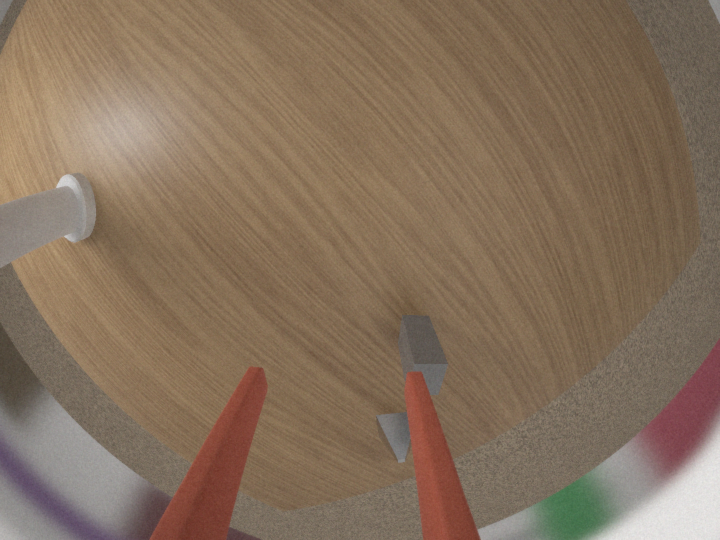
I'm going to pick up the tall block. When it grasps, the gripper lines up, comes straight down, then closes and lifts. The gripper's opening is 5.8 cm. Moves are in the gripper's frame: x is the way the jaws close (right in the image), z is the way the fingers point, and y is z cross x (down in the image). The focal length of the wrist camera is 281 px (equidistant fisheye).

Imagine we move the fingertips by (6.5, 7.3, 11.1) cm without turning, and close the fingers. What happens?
It's held firmly, and lifts cleanly.

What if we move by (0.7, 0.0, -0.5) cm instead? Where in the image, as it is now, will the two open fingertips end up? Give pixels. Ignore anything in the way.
(277, 387) and (423, 390)

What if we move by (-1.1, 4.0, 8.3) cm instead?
(291, 339) and (370, 341)

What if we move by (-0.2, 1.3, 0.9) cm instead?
(272, 384) and (395, 388)

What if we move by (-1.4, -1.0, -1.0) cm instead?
(221, 373) and (372, 383)

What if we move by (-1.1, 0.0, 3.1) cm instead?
(261, 335) and (374, 339)

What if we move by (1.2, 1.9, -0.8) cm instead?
(294, 422) and (429, 423)

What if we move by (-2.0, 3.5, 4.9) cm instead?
(267, 363) and (358, 367)

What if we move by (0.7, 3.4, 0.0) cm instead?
(293, 427) and (412, 429)
